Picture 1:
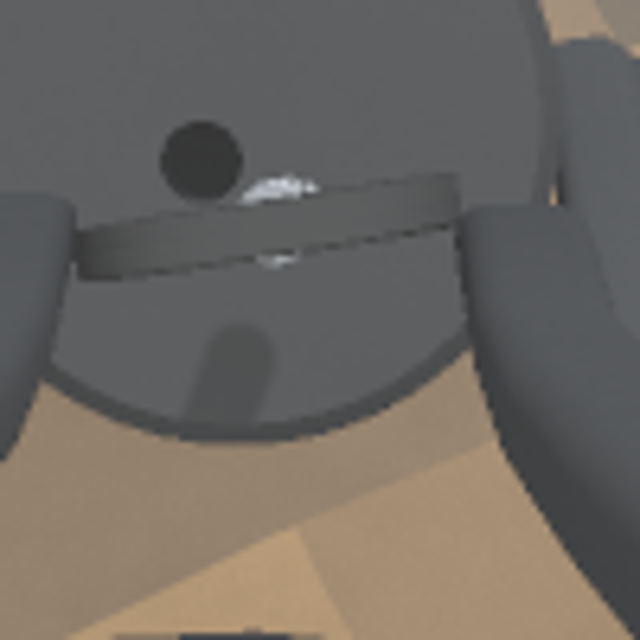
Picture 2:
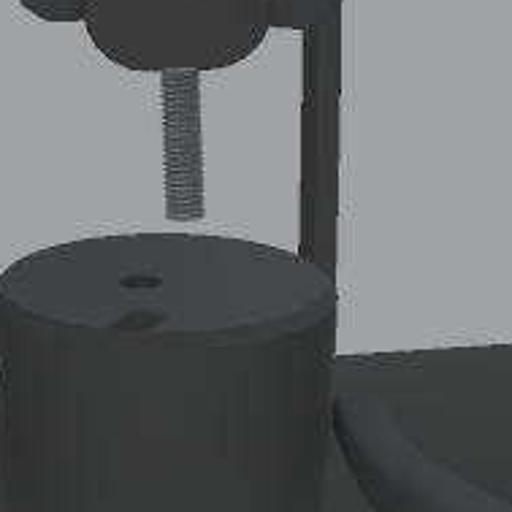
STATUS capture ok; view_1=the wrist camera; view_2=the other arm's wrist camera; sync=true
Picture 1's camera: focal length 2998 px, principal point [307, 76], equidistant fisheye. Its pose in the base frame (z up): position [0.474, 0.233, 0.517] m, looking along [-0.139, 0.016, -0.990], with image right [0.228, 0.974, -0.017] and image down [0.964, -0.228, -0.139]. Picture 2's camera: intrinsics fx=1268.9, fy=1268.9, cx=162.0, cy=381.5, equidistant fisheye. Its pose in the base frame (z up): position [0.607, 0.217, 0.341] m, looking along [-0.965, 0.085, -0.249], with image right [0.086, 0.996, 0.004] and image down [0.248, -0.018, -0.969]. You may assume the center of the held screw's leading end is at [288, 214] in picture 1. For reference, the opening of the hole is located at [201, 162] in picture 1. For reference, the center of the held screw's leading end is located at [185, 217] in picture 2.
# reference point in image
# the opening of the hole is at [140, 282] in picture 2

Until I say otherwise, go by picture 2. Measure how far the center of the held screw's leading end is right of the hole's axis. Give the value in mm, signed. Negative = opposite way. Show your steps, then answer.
Tip at [185, 217], hole at [140, 282]
Gap along the axis ≈ 9.5 mm
Pushed straight in, it lands at [184, 292]
Its miss has a component of 44.0 px right
Scale that way ≈ 8.01 px/mm
Offset = 44.0 / 8.01 = 5.5 mm
=> 5.5

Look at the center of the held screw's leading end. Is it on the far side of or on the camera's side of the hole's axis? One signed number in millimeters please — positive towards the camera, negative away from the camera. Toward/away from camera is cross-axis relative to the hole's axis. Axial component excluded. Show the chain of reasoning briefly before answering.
Tip at [185, 217], hole at [140, 282]
Gap along the axis ≈ 9.5 mm
Pushed straight in, it lands at [184, 292]
Its miss has a component of 9.9 px towards the camera
Scale that way ≈ 2.46 px/mm
Offset = 9.9 / 2.46 = 4.0 mm
=> 4.0

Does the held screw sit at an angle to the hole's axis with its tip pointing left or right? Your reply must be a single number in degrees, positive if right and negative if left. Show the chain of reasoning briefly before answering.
Tip at [185, 217]
20 mm back along its center line: [179, 53]
If it were straight, that would be at [186, 53]
The difference has a component of 6.7 px left
At about 8.54 px/mm, that's 6.7 / 8.54 = 0.8 mm
Its rear end leans asin(0.8 / 20) = 2° that way, so its tip points right
=> 2
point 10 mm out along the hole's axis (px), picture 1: [195, 165]
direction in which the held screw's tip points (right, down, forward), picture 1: [0.04, 0.02, 1.00]
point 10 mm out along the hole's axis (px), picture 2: [140, 205]
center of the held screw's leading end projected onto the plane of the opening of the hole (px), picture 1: [289, 208]
